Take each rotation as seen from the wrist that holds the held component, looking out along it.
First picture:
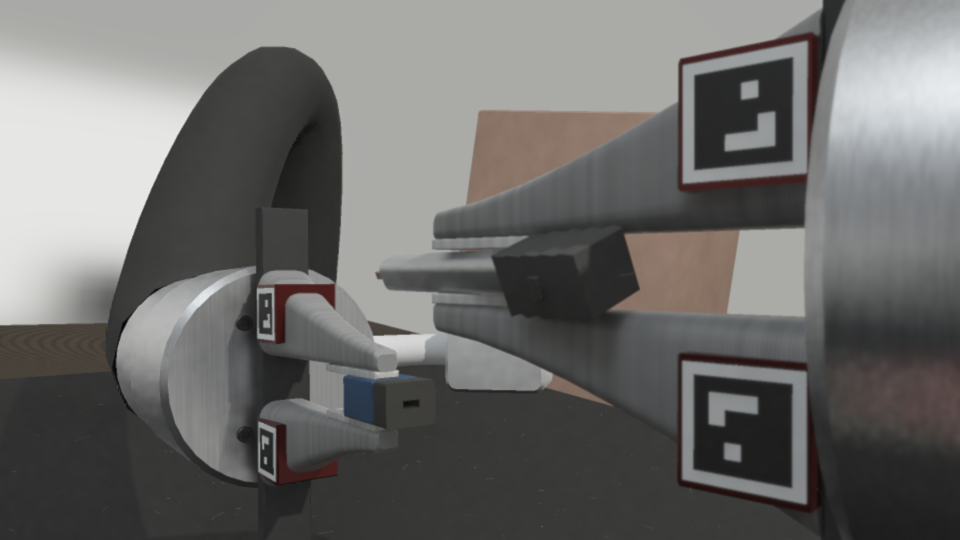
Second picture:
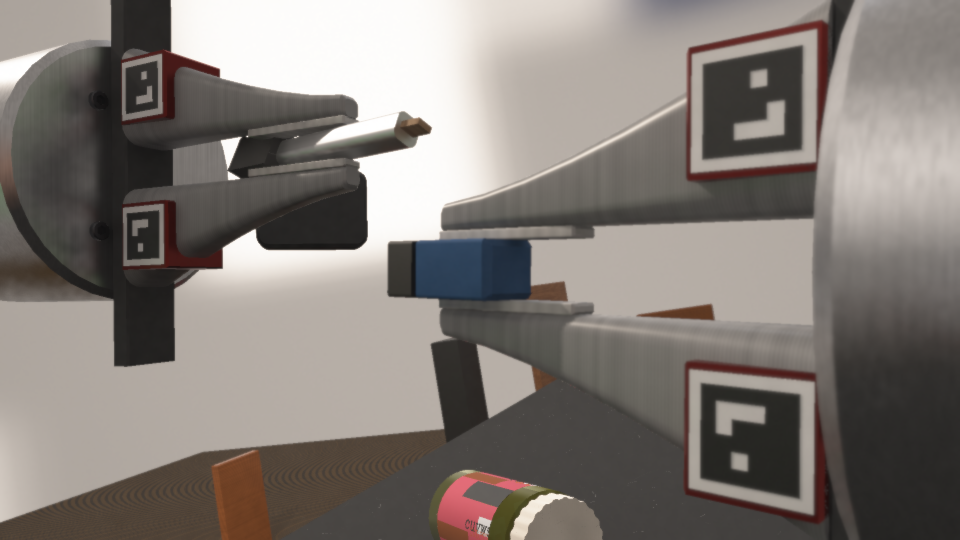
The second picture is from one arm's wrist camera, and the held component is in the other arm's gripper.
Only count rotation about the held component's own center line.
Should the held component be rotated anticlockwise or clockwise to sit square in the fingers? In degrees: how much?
23° clockwise

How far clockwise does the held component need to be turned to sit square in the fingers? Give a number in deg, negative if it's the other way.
+23

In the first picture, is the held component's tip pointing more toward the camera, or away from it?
Away
